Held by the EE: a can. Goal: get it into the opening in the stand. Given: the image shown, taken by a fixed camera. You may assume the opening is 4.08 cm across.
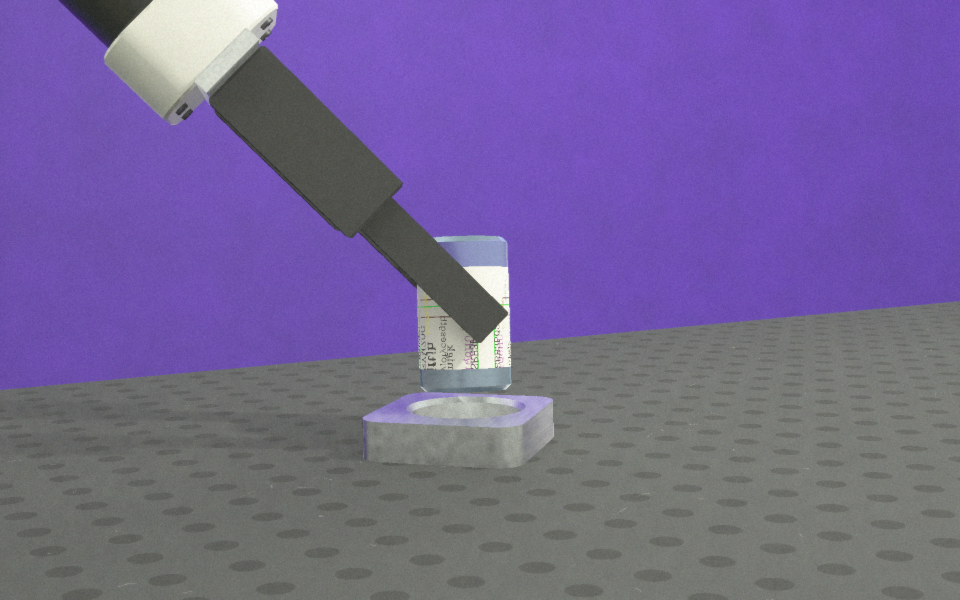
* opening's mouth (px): (466, 406)
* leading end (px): (465, 390)
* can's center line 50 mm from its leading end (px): (462, 256)
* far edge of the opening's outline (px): (465, 397)
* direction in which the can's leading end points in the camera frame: [0.03, 1.00, -0.02]
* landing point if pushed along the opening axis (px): (466, 406)
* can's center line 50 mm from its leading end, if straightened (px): (463, 256)

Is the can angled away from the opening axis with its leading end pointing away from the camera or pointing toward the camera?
toward

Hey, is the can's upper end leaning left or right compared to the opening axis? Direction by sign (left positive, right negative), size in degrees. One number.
1

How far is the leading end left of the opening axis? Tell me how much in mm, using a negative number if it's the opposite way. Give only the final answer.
0.0

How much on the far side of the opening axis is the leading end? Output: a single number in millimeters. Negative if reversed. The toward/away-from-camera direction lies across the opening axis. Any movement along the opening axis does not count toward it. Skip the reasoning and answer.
0.0
